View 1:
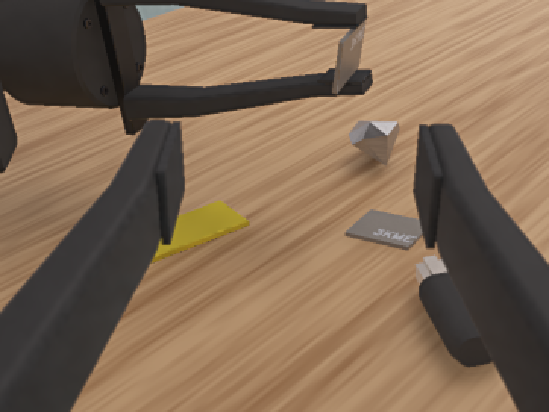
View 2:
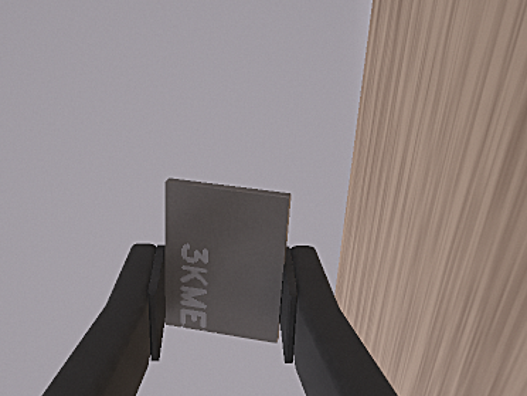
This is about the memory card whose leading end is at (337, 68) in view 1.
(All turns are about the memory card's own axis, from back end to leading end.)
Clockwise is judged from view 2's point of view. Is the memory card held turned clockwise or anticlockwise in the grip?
Clockwise

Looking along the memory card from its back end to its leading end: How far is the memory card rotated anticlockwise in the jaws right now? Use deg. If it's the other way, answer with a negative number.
14

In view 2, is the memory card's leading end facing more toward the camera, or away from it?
Toward

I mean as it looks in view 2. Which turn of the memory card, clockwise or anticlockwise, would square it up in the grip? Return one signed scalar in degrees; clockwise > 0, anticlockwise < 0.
-14

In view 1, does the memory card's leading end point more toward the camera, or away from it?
Toward

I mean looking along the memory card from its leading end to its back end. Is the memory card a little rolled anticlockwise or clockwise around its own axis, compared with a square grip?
Clockwise
